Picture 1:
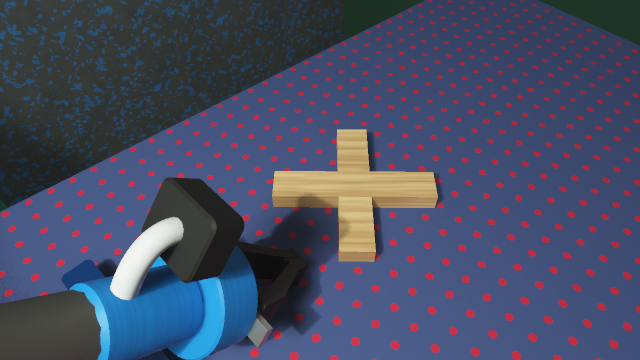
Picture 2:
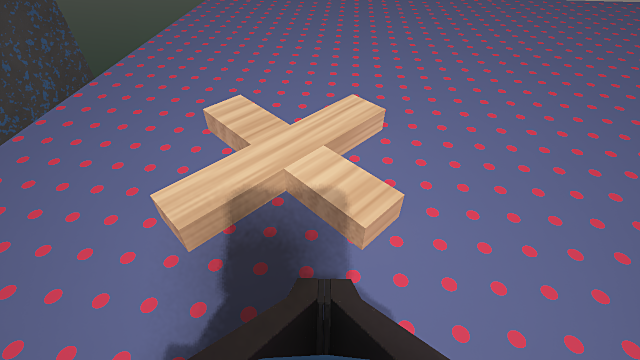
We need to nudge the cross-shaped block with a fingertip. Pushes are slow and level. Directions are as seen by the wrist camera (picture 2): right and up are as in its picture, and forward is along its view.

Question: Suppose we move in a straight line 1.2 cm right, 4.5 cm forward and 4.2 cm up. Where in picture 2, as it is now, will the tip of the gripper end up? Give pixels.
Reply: (344, 192)

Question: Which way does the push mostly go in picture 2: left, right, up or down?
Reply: up

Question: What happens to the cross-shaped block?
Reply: It slides, and turns counterclockwise by about 15° (seen from above).

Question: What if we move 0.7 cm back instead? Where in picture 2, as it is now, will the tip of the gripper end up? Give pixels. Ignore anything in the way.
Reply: (323, 315)
